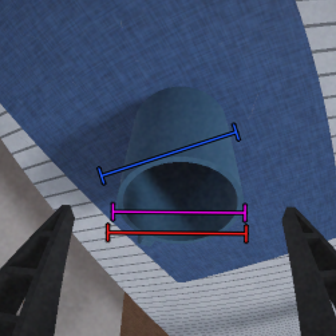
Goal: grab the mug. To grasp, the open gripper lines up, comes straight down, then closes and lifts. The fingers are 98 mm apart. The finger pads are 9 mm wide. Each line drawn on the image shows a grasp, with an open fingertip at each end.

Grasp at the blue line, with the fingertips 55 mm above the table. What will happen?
It's held firmly, and lifts cleanly.
